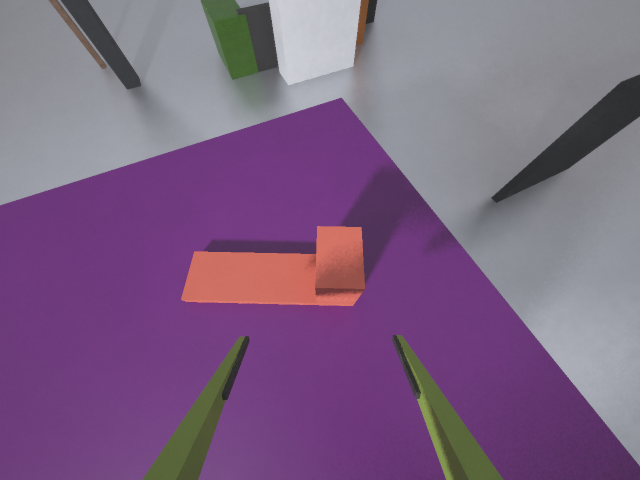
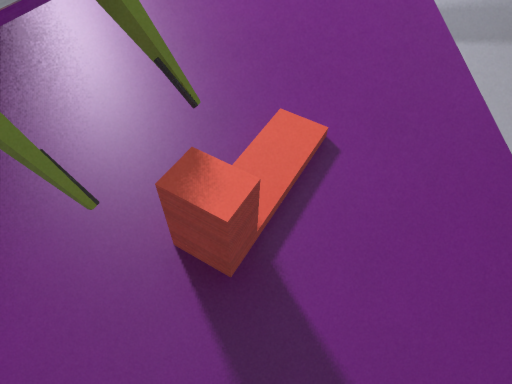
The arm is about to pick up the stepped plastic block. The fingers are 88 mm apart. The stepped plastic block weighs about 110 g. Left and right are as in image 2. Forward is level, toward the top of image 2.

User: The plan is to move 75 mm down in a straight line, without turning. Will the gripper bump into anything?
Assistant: Yes.
